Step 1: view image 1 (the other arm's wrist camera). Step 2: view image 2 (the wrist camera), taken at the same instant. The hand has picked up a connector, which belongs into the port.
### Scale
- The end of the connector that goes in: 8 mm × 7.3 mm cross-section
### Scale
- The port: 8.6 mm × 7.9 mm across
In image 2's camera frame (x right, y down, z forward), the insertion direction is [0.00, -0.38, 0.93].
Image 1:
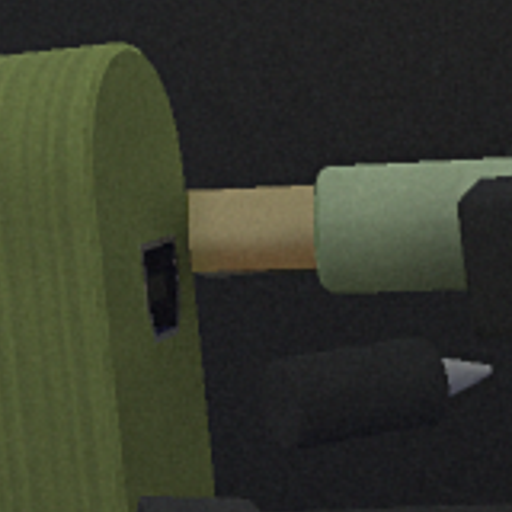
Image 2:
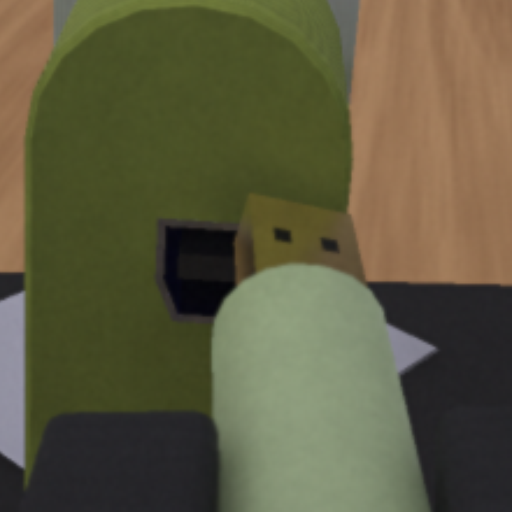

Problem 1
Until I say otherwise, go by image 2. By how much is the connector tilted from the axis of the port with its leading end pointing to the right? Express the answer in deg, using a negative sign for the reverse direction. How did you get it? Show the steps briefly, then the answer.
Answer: Leading end at [287, 243]
20 mm back along its center line: [308, 404]
If it were straight, that would be at [288, 393]
The difference has a component of 20.5 px to the right
At about 15.98 px/mm, that's 20.5 / 15.98 = 1.3 mm
Its tail end leans asin(1.3 / 20) = 4° that way, so its leading end points to the left
Answer: -4
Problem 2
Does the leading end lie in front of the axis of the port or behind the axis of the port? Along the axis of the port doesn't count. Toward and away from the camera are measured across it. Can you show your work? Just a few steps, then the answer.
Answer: Image 2: leading end at [287, 243], port at [217, 273]
Image 1: leading end at [196, 235], port at [162, 288]
Let g be the gap along the axis, d the offset away from image 2's camera, and s the offset to the right in image 2
s ≈ 5.3 mm
In image 2 it looks -2.8 mm out along the axis: 0.49 g + 0.87 d - 0.04 s = -2.8
In image 1 it looks 3.5 mm out along the axis: 0.94 g + 0.04 d + 0.33 s = 3.5
Solving: g = 2.0 mm, d = -4.1 mm
Answer: in front
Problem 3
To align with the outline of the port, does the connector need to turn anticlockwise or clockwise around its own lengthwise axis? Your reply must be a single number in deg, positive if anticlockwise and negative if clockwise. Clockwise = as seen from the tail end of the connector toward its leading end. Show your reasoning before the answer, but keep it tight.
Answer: Across its leading end, its midline runs from [236, 232] to [337, 253]
Matched to the port, that would run from [234, 241] to [339, 244]
So it's rolled about 11° clockwise
Answer: 11
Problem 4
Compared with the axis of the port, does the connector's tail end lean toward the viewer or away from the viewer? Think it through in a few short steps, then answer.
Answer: Leading end at [287, 243]
20 mm back along its center line: [308, 404]
If it were straight, that would be at [288, 393]
The difference has a component of 11.5 px away from the viewer
At about 13.52 px/mm, that's 11.5 / 13.52 = 0.9 mm
Its tail end leans asin(0.9 / 20) = 3° that way, so its leading end points toward the viewer
Answer: away
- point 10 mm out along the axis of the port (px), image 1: [268, 281]
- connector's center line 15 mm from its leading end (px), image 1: [358, 228]
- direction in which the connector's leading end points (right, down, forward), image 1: [-0.94, 0.03, 0.34]
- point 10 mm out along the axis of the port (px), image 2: [211, 341]
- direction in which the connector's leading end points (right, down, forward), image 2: [-0.06, -0.42, 0.91]
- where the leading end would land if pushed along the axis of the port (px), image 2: [287, 230]
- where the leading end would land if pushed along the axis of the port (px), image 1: [175, 236]
